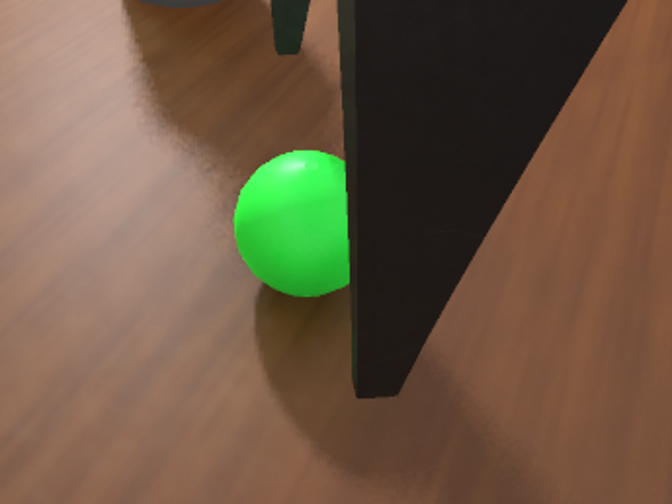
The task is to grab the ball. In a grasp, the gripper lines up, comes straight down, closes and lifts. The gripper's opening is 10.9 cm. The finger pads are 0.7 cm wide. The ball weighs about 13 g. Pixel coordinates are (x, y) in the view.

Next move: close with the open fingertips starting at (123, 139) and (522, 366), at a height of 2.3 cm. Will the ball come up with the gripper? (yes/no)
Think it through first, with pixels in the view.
Way in: clear.
The fingers overlap it by 0.9 cm from their tips.
They meet a corner or a slope.
That's too steep for friction to hold.
Answer: no
